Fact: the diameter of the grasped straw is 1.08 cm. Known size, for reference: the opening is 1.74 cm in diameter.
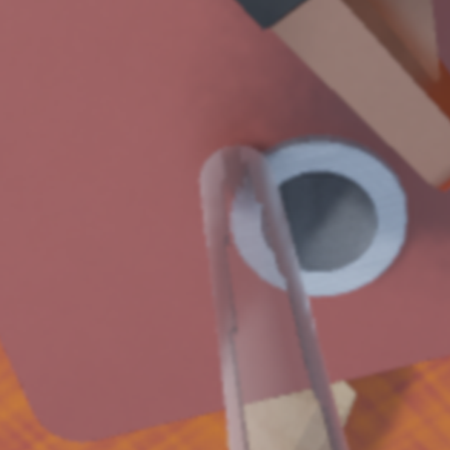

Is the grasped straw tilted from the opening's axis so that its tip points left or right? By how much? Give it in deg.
left, 4°
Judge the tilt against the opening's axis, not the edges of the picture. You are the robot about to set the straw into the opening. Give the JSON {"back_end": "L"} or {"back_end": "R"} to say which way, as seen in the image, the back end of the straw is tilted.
{"back_end": "R"}
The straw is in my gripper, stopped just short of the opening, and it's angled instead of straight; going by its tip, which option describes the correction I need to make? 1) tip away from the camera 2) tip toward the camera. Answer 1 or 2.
2
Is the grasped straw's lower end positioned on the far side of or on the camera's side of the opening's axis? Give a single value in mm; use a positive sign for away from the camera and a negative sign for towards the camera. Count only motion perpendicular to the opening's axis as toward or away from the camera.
-7.4
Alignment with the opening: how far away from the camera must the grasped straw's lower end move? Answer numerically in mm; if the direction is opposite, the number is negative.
7.4
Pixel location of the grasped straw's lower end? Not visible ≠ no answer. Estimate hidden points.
[237, 181]
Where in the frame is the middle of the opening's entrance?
[319, 222]
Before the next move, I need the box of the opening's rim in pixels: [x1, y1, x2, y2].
[260, 170, 377, 272]
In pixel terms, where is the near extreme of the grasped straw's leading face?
[237, 145]
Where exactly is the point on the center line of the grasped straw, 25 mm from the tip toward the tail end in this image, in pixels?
[247, 233]
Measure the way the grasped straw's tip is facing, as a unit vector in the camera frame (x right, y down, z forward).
[-0.13, -0.33, 0.94]
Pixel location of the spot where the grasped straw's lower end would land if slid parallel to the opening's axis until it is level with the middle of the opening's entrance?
[237, 176]
